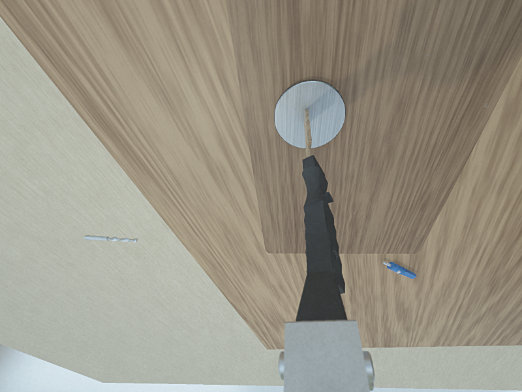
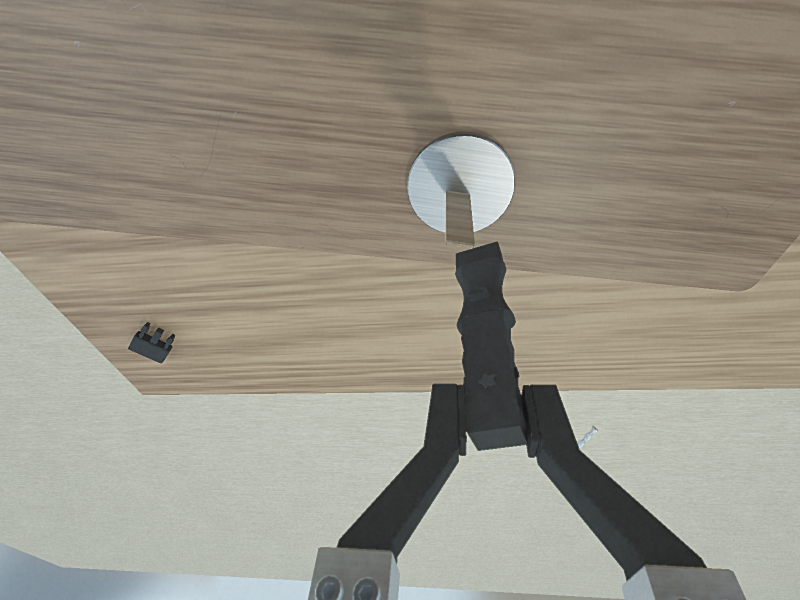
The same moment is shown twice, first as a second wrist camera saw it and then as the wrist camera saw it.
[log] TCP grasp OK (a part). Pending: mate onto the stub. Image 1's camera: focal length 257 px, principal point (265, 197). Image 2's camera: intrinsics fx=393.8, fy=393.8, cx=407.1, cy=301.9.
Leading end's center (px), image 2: (478, 254)
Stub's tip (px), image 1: (309, 150)
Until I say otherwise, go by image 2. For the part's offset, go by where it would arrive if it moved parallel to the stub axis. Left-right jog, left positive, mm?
8.2 mm
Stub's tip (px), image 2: (460, 245)
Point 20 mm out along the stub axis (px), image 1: (310, 166)
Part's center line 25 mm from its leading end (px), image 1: (316, 190)
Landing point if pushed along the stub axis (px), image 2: (477, 241)
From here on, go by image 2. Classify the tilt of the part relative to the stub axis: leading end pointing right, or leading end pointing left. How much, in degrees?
0°
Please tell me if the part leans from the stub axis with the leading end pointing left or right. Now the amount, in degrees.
0°
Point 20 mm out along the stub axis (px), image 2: (461, 271)
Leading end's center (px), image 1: (313, 167)
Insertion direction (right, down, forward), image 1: [0.07, -0.68, 0.73]
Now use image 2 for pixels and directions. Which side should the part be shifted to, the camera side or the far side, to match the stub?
The far side, 1.0 mm.
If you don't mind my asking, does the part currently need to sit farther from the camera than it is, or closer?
farther
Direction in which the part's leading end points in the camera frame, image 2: [0.07, -0.68, 0.73]
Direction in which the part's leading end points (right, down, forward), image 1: [0.07, -0.68, 0.73]
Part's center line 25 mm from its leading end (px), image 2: (482, 290)
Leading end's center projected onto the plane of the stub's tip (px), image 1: (313, 159)
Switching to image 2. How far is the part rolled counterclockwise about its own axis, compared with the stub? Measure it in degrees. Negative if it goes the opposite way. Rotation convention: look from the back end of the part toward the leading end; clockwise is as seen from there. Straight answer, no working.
30
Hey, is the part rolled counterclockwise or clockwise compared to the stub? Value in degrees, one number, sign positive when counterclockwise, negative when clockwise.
30
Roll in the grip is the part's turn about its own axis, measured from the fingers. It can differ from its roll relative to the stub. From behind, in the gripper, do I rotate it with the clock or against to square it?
with
